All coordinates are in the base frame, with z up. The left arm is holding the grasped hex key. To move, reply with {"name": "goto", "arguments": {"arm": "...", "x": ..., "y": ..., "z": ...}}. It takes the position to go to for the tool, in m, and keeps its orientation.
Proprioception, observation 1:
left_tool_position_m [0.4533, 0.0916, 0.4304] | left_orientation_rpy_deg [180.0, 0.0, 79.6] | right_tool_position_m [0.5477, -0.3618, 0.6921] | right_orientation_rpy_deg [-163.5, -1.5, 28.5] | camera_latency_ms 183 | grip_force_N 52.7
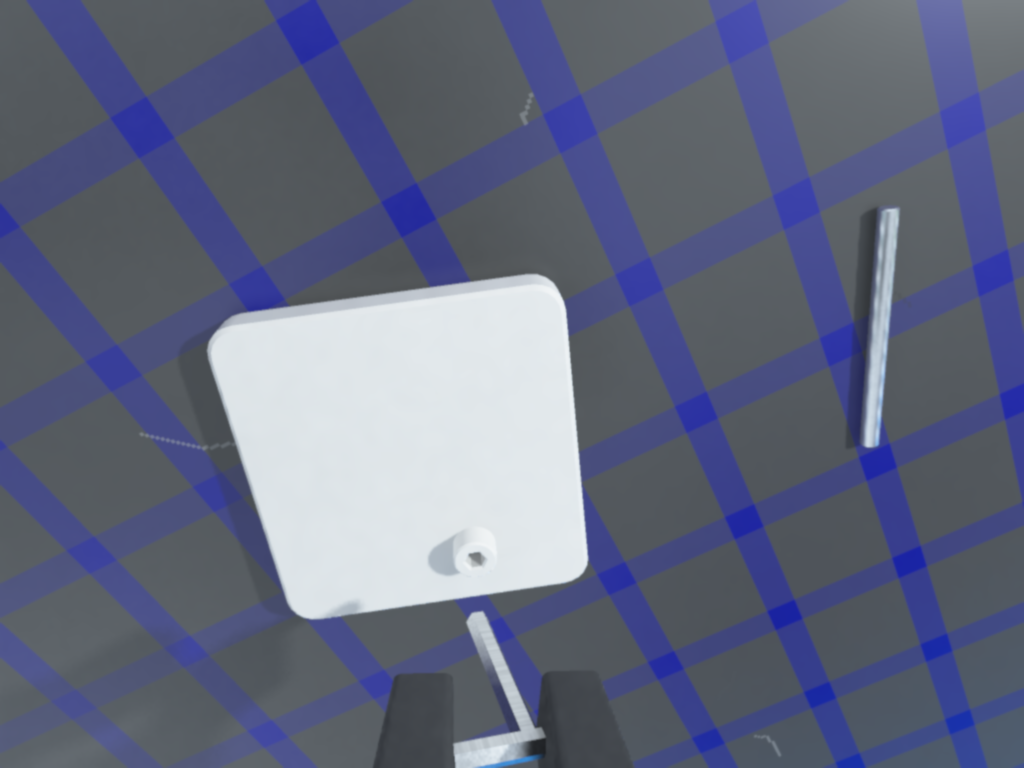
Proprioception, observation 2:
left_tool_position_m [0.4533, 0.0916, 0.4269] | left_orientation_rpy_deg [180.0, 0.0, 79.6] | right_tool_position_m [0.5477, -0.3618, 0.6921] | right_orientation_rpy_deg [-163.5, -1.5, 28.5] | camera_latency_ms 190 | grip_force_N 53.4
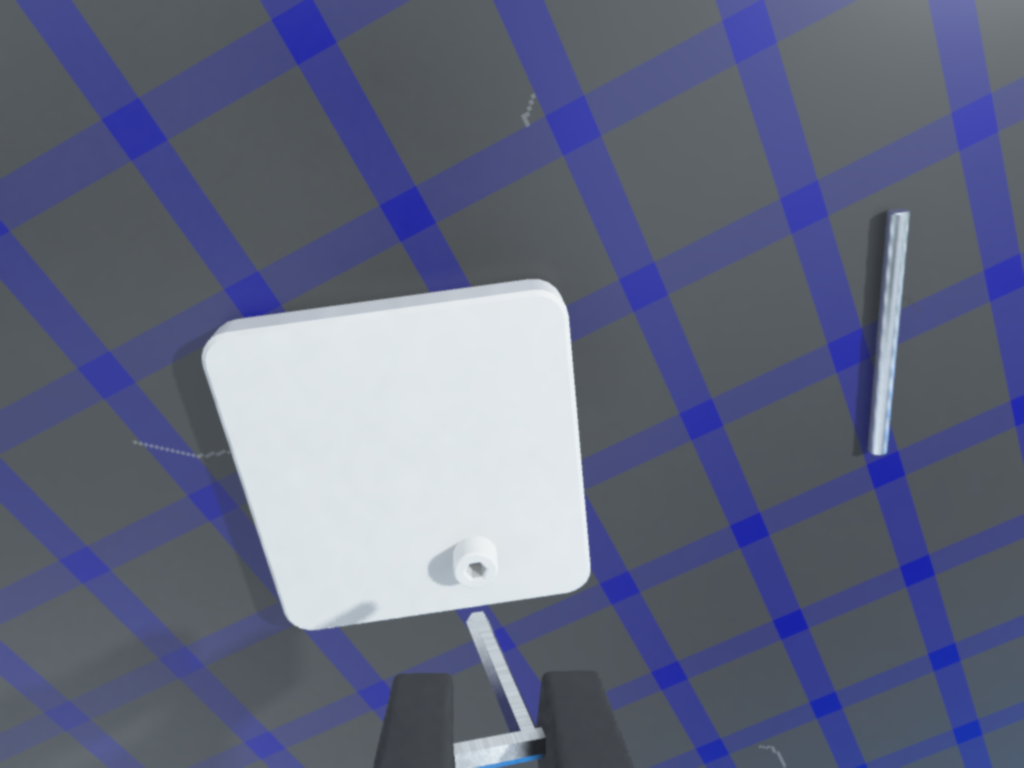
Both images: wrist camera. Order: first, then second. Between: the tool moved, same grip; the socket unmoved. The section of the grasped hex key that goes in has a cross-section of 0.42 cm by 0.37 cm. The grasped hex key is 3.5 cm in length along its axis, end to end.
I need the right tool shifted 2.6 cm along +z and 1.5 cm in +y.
{"name": "goto", "arguments": {"arm": "right", "x": 0.5477, "y": -0.3468, "z": 0.7181}}
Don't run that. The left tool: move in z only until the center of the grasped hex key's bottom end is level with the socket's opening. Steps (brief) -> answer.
Now at [0.4533, 0.0916, 0.4269]
Move by [0.0000, 0.0000, -0.0168]
x: 0.4533 + 0.0000 = 0.4533
y: 0.0916 + 0.0000 = 0.0916
z: 0.4269 - 0.0168 = 0.4101
So: {"name": "goto", "arguments": {"arm": "left", "x": 0.4533, "y": 0.0916, "z": 0.4101}}
